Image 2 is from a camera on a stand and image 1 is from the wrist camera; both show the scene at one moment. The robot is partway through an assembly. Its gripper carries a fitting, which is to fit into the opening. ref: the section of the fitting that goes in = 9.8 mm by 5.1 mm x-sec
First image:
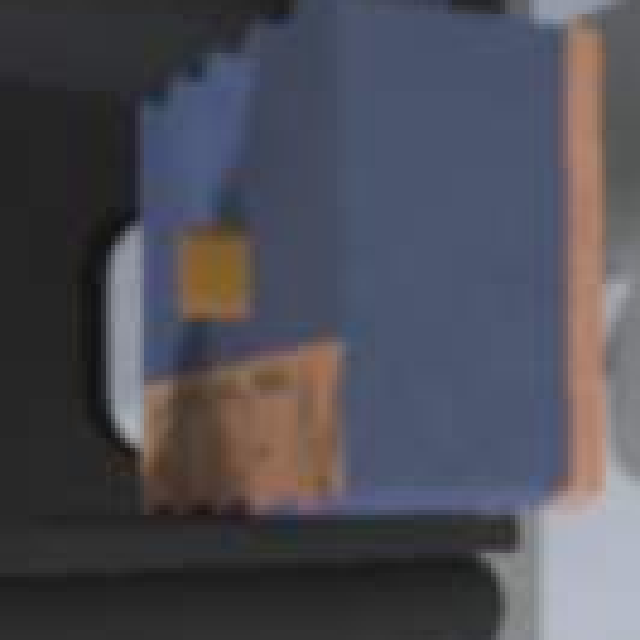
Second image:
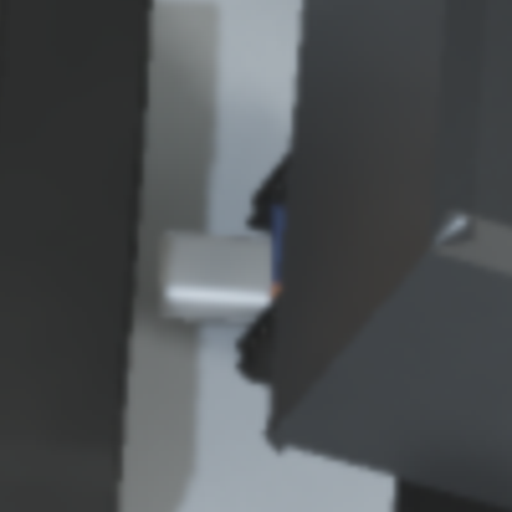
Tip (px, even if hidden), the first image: [178, 339]
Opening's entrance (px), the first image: [171, 330]
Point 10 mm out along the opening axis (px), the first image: [239, 309]
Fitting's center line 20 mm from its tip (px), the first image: [337, 292]
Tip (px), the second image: [160, 273]
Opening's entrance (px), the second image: [135, 269]
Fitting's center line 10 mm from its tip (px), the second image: [254, 280]
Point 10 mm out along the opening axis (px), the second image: [229, 275]
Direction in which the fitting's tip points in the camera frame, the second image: [-1.00, -0.06, 0.06]
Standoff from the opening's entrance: 2.6 mm
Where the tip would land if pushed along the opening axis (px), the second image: [135, 272]
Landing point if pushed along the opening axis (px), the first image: [162, 344]
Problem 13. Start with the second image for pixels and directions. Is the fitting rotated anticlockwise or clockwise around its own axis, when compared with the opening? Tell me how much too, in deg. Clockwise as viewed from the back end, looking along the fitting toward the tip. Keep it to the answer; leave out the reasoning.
0.0 degrees
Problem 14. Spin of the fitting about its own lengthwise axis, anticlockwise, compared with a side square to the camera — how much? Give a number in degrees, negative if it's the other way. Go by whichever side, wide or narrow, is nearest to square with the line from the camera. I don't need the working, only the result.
-31.8
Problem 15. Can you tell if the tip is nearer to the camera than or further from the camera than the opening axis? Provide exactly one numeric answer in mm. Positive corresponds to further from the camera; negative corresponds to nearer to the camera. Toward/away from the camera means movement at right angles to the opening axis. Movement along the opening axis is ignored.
-0.6
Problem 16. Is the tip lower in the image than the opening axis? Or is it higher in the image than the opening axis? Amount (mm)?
0.3 mm lower
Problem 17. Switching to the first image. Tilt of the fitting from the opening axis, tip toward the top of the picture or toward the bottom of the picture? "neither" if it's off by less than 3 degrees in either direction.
neither
